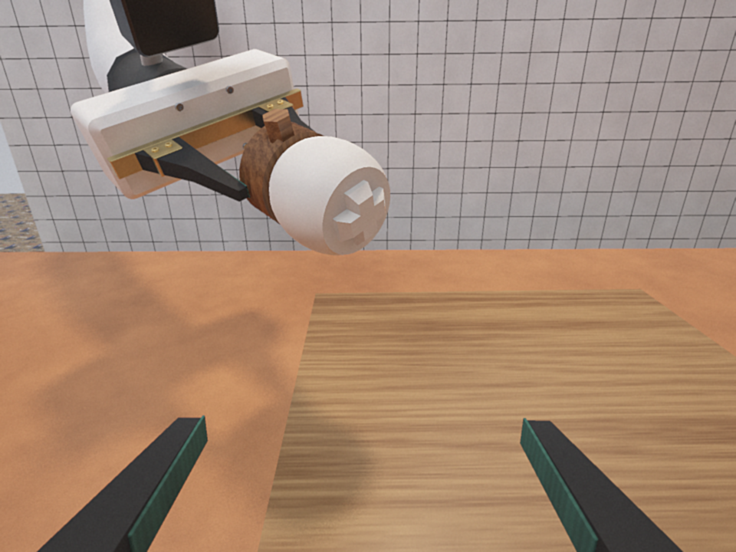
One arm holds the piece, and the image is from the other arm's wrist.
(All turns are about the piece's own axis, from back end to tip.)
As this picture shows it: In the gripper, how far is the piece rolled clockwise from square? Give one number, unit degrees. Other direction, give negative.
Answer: -5

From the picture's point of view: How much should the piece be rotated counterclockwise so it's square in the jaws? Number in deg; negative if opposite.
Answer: -5
